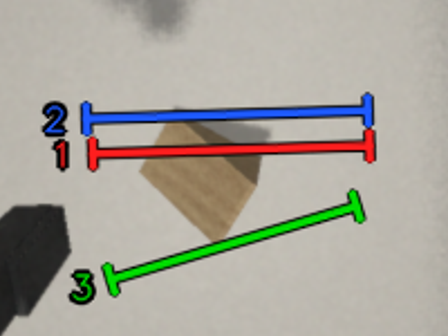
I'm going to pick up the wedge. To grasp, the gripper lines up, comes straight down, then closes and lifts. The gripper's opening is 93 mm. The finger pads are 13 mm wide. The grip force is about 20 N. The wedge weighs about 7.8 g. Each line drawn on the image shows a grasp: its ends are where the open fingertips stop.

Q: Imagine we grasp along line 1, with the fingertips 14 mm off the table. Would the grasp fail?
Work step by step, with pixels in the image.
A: Open fingertips: (92, 153) and (369, 145)
Way in: clear.
The fingers overlap it by 8 mm from their tips.
They meet a corner or a slope.
That's too steep for friction to hold.
Answer: Yes
